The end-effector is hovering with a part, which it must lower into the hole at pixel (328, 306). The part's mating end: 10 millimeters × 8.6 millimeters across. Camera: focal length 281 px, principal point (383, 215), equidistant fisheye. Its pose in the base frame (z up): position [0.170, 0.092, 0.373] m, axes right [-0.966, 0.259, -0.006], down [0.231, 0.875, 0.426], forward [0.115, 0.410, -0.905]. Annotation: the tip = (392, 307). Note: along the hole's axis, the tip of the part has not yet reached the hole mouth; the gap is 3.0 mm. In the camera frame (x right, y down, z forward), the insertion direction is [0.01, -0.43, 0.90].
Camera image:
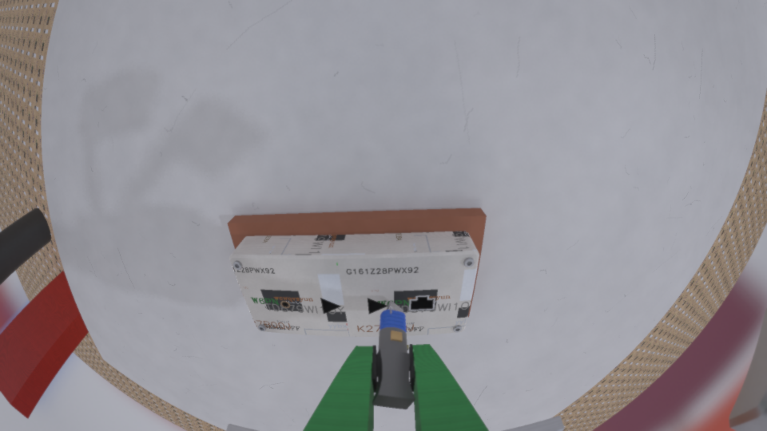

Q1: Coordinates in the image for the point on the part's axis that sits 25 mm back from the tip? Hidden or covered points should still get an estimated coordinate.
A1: (392, 345)
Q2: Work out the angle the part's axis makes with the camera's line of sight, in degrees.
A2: 45
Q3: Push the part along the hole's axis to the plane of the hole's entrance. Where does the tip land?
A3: (392, 303)
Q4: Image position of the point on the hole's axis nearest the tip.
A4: (327, 309)
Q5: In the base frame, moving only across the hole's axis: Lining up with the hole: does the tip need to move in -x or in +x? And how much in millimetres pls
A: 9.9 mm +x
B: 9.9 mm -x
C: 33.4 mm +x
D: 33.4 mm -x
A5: C
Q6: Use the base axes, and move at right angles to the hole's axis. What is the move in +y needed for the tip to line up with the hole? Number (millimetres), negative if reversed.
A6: -6.0
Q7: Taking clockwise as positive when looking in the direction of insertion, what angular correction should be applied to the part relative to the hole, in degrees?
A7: -18°
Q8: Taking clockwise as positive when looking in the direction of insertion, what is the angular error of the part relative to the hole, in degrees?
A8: 18°
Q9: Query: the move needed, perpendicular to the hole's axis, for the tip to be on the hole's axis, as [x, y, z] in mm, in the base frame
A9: [33.4, -6.0, 0.0]
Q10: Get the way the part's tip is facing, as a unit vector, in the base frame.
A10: [-0.02, -0.01, -1.00]
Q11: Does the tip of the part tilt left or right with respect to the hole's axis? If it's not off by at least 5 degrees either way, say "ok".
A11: ok
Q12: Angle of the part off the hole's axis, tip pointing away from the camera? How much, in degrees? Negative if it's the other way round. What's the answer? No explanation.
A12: -1
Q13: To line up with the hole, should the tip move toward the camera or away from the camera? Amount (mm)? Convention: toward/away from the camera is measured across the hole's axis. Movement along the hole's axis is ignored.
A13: 7.0 mm away
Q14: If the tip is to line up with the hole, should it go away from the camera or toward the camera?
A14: Away
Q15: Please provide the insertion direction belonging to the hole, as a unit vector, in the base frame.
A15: [0.00, 0.00, -1.00]
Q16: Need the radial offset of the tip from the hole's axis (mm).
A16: 34.0
